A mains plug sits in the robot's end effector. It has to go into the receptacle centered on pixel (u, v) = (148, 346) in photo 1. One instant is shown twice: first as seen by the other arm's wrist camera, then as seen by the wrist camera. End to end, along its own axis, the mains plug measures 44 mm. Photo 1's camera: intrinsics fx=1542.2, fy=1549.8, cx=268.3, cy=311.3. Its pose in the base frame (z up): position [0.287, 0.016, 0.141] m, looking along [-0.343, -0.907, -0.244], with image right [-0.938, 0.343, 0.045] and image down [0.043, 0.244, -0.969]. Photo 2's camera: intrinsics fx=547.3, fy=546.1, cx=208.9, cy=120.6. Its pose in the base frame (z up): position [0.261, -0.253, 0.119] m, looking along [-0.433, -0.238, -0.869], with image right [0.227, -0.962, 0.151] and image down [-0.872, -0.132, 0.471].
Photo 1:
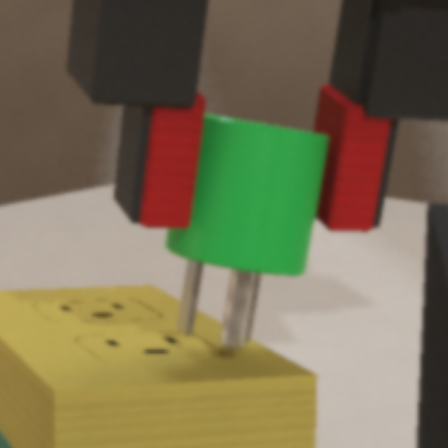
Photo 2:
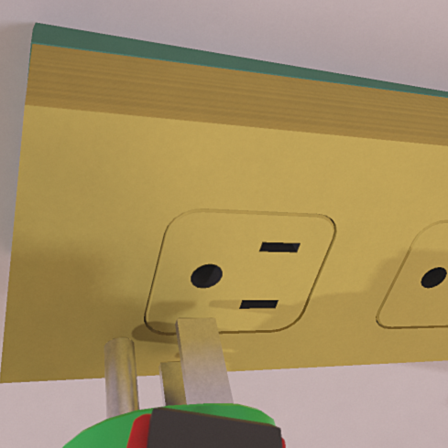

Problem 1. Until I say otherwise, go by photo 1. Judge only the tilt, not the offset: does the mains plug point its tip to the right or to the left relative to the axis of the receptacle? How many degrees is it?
9° left
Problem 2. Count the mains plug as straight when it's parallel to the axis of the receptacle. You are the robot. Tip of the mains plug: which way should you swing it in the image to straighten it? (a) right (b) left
a
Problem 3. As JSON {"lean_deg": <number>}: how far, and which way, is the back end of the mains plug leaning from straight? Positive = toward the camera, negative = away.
{"lean_deg": -2}
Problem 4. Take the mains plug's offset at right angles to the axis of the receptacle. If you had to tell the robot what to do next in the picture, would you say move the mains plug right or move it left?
I'd say move it left.
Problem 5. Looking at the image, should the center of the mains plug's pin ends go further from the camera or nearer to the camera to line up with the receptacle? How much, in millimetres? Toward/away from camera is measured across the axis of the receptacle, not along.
8.5 mm further
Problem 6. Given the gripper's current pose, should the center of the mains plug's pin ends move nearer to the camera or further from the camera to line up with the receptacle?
further
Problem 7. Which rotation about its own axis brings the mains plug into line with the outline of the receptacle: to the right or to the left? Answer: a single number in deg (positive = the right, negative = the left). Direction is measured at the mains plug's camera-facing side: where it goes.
0
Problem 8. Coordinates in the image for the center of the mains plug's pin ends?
(221, 341)
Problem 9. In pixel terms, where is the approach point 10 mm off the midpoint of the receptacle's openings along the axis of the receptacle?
(148, 298)
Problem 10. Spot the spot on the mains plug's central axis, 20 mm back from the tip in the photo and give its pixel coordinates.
(237, 244)
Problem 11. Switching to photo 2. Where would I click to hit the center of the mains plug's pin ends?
(155, 342)
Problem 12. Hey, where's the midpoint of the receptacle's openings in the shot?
(240, 276)
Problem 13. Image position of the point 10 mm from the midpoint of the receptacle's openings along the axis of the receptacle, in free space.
(259, 325)
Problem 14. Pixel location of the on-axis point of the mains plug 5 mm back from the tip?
(158, 371)
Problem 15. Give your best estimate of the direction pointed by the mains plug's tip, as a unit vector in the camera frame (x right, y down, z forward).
[-0.18, -0.61, 0.77]
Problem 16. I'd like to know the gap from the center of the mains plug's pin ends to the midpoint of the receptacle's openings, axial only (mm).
2.7
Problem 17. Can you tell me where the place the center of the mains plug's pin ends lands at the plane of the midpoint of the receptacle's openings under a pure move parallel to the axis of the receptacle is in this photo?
(152, 328)
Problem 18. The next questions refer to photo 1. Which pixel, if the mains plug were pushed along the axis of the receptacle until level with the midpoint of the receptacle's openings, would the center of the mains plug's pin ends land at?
(220, 354)
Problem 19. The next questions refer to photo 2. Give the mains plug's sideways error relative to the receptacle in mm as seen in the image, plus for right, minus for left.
-16.1 mm
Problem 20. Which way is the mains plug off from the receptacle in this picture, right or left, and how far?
Left, 16.1 mm
